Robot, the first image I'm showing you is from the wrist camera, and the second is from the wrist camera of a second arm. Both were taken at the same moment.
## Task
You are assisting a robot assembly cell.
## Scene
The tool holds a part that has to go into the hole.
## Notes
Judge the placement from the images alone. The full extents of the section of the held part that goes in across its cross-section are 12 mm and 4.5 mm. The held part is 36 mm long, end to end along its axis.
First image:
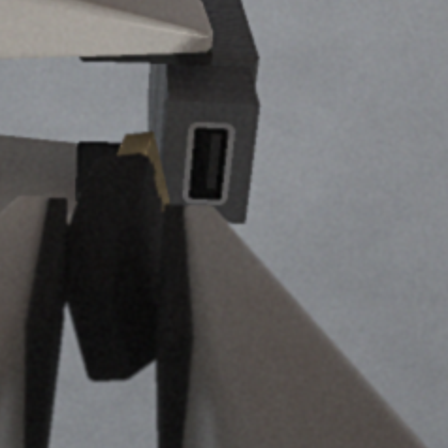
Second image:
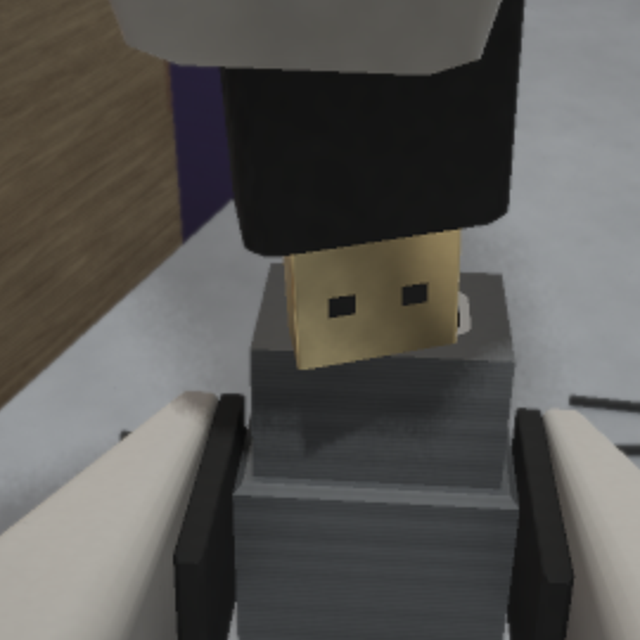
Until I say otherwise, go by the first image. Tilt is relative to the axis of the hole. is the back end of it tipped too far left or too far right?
left

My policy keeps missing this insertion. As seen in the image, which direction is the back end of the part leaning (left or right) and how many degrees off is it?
Left, 8 degrees

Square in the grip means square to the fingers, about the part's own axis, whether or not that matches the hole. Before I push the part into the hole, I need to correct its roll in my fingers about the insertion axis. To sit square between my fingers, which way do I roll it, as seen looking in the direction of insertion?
Clockwise

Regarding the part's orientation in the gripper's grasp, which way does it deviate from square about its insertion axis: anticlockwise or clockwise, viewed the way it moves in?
Anticlockwise

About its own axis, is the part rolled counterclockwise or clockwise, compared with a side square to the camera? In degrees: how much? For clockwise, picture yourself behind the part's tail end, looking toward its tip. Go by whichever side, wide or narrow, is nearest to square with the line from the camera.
26° counterclockwise

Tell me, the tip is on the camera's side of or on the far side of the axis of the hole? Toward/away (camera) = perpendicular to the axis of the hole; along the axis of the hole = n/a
camera's side

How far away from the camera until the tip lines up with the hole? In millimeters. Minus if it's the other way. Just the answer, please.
2.1

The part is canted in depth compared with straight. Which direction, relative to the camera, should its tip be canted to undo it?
Toward the camera

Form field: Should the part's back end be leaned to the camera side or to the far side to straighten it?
The back end should be leaned 3° to the far side.

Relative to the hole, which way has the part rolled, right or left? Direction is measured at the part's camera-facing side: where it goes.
left

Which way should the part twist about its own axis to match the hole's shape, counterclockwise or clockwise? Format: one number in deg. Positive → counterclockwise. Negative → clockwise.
-15
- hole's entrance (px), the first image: (208, 164)
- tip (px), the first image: (147, 168)
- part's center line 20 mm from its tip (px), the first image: (124, 247)
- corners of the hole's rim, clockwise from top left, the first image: (194, 126), (229, 128), (221, 200), (187, 198)
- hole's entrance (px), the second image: (384, 309)
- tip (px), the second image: (372, 338)
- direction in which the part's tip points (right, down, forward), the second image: [0.02, 0.82, 0.57]
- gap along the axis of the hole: 3.3 mm
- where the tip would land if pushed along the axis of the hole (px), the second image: (370, 374)
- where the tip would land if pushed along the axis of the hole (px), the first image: (147, 156)

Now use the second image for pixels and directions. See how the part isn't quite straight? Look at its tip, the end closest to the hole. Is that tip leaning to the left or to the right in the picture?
Right

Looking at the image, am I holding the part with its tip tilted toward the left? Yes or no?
No
